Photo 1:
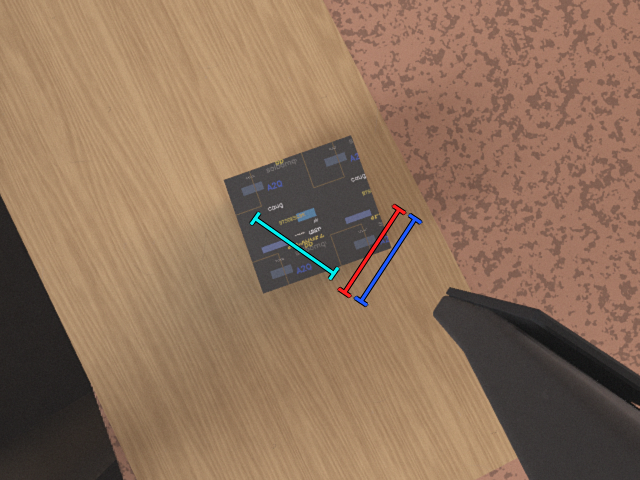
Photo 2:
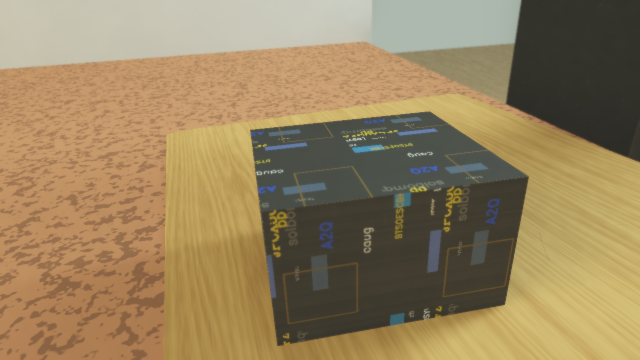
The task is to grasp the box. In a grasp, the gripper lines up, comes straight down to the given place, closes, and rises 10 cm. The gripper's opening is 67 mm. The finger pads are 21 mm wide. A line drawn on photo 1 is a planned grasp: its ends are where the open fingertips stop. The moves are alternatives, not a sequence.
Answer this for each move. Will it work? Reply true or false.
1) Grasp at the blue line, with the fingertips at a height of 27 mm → false
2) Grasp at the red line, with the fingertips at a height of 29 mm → false
